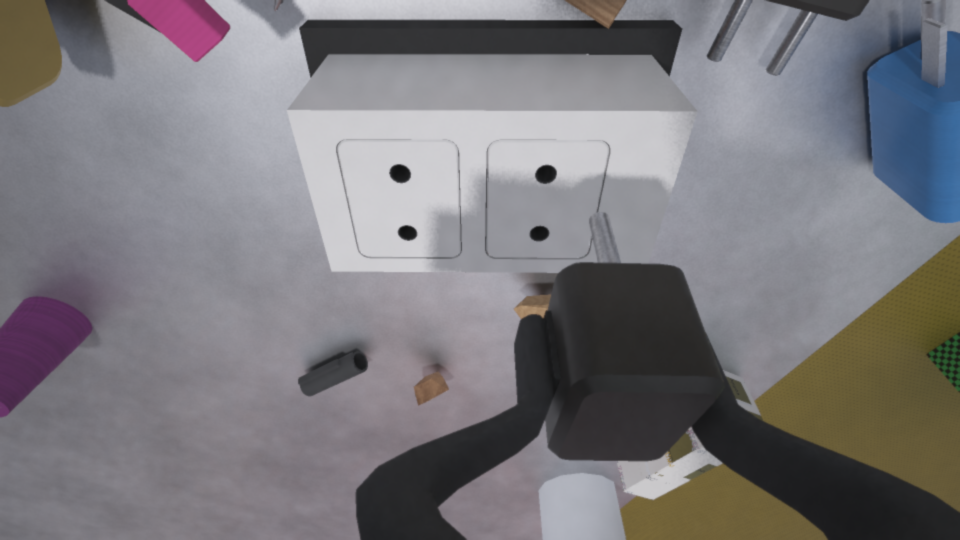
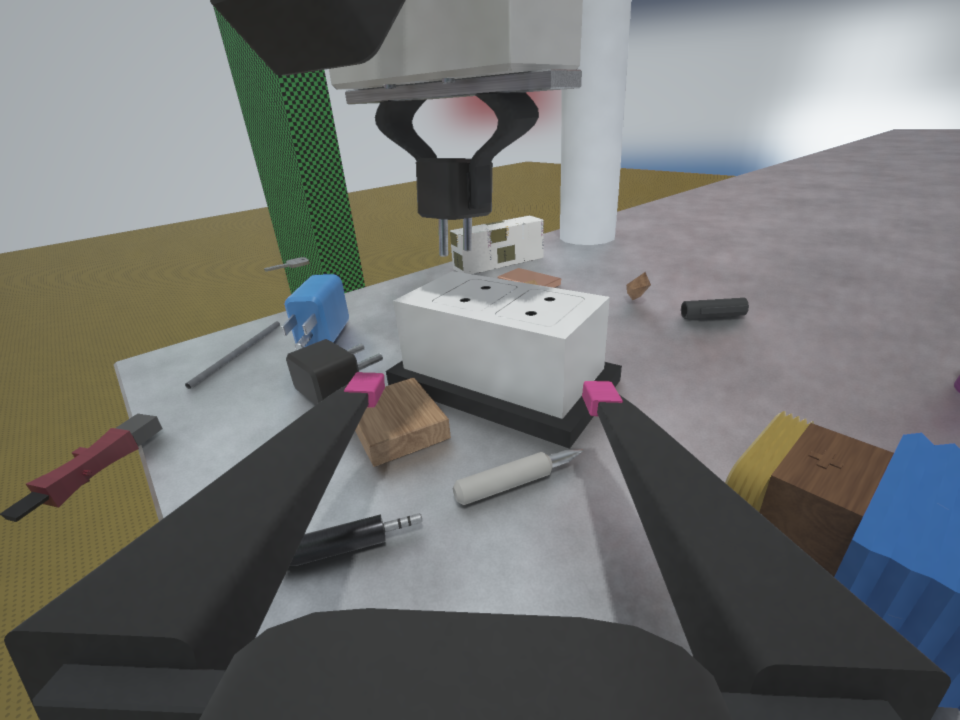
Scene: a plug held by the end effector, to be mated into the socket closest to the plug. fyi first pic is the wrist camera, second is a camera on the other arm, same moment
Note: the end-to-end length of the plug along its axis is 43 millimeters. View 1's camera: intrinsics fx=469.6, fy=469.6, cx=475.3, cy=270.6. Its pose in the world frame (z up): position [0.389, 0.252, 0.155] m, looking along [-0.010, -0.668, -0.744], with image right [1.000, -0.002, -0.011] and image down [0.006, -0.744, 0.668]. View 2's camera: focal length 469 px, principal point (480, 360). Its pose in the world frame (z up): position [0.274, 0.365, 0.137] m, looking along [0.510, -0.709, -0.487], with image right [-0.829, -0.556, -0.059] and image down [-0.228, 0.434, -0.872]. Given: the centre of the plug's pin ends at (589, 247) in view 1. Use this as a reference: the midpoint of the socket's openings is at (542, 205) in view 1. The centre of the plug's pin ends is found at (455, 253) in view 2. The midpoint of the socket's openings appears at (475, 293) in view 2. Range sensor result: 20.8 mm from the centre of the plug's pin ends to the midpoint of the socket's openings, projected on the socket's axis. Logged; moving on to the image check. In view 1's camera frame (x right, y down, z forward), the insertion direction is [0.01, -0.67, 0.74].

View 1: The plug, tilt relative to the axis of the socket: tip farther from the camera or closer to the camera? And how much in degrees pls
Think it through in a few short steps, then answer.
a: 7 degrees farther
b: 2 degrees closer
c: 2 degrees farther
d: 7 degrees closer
If it were straight, the plug would be seen about 41° from end-on
It's seen about 48° from end-on
Its rear end leans 48 - 41 = 7° farther from the camera, so its tip points closer to the camera
Answer: d

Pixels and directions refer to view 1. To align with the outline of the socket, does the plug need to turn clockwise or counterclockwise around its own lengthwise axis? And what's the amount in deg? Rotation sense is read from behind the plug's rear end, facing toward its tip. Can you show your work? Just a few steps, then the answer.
Across its tip, its midline runs from (580, 247) to (598, 248)
Matched to the socket, that would run from (580, 247) to (598, 247)
So it's rolled about 2° clockwise
Answer: 2 degrees counterclockwise

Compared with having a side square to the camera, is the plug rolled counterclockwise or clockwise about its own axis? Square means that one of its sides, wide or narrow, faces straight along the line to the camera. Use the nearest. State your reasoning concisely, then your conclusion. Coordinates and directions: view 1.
Across its tip, its midline runs from (580, 247) to (598, 248)
Square to the camera, that would run from (580, 249) to (598, 246)
So it's rolled about 20° clockwise
Answer: Clockwise

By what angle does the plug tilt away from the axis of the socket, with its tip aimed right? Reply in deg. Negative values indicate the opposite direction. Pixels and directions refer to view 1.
2

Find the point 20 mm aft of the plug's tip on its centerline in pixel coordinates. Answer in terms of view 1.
(604, 319)

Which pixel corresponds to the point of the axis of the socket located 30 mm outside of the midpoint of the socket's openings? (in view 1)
(555, 282)

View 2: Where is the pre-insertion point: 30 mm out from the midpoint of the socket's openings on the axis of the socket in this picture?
(471, 235)

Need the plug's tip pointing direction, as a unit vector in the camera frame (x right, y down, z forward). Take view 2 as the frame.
[-0.01, 0.92, 0.39]

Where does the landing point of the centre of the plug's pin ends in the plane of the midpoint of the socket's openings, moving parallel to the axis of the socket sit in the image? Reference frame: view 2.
(459, 292)

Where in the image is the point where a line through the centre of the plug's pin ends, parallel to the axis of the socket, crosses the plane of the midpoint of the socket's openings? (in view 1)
(576, 198)
